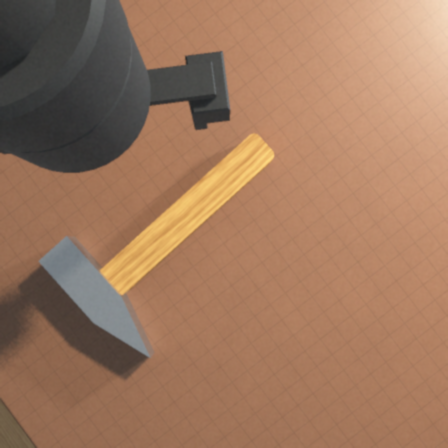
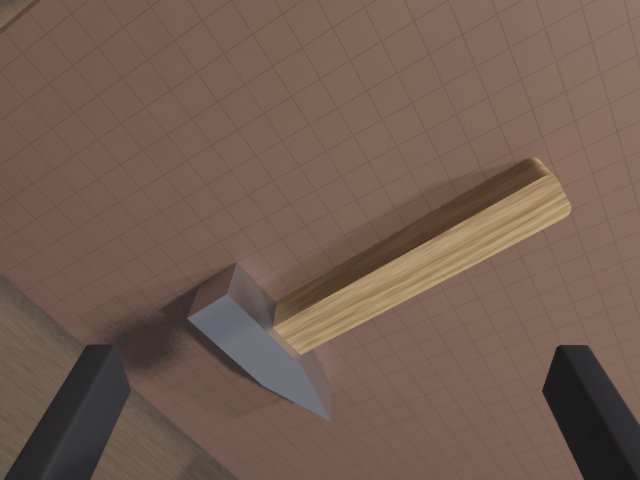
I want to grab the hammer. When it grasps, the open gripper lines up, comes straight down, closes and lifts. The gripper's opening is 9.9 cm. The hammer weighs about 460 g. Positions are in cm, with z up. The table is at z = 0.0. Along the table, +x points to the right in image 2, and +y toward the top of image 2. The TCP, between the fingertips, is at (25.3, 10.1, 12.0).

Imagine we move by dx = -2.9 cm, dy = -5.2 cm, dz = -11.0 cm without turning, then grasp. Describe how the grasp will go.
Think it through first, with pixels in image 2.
Open fingertips: (172, 275) and (373, 274)
Their height above the table: 1.1 cm
Way in: a finger hits the hammer at (376, 271).
Answer: A finger hits the hammer on the way in.

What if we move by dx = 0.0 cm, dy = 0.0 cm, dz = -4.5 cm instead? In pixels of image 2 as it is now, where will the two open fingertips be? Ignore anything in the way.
(177, 261) and (492, 260)
